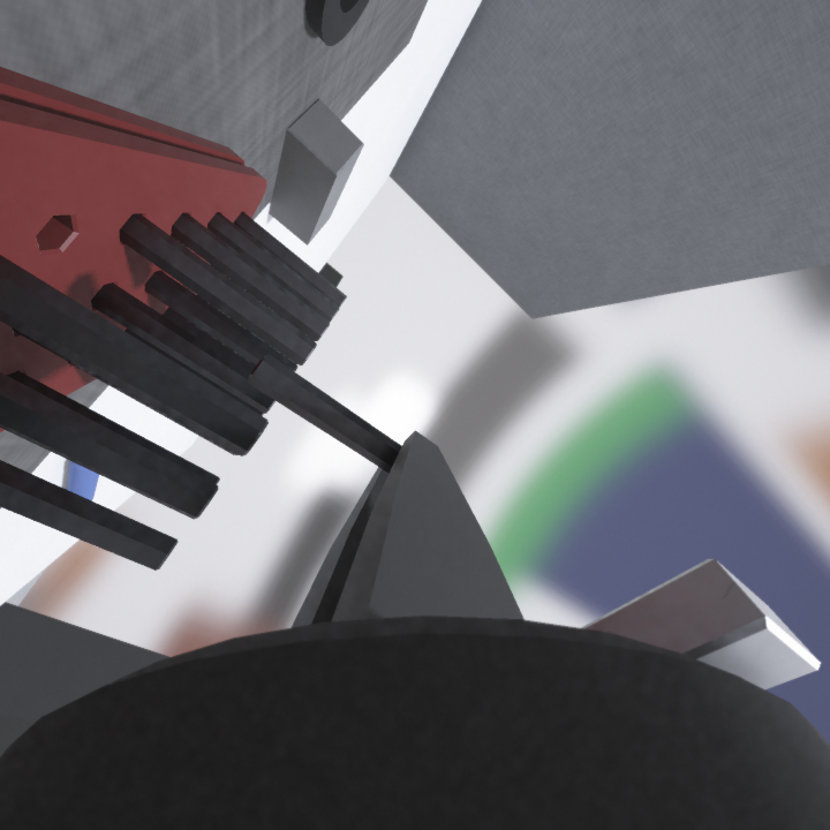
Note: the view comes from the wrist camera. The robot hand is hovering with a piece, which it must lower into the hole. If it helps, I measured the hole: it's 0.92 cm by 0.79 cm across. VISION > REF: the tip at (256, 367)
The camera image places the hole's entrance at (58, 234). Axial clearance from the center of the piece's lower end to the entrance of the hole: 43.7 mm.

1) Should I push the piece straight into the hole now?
Yes. It's lined up and straight, so guide it straight in.
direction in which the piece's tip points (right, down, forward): [-0.76, -0.55, -0.34]
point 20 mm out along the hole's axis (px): (158, 301)
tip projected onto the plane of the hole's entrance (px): (58, 235)
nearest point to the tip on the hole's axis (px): (256, 366)
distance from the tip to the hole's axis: 0.2 mm
